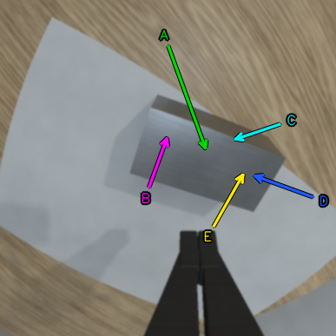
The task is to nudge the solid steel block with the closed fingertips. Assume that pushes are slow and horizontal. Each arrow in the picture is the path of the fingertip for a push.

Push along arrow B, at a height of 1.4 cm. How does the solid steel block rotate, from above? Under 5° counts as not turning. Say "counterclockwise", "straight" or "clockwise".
clockwise
